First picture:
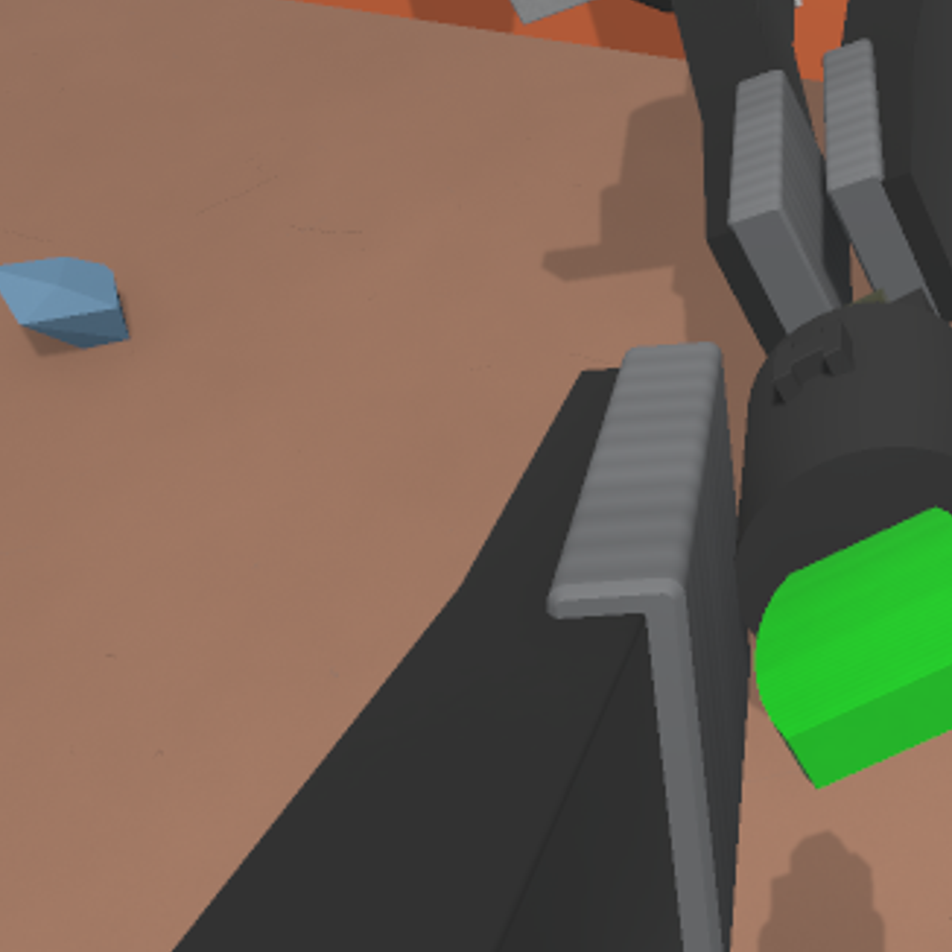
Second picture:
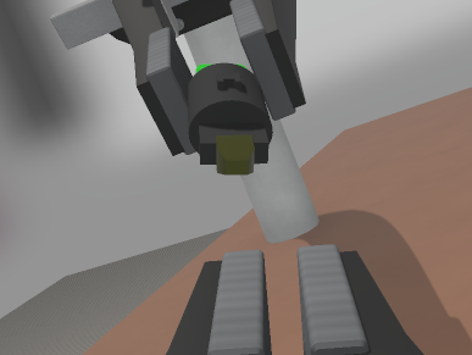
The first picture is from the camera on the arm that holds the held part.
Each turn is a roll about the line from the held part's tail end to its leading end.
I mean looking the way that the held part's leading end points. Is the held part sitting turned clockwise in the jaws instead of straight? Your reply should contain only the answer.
No

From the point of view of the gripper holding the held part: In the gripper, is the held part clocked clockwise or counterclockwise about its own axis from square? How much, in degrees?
Counterclockwise, 23°

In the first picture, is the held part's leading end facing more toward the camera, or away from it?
Away

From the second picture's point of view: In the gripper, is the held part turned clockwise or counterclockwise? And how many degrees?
Clockwise, 23°

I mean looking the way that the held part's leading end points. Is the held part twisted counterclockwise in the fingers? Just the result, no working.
Yes
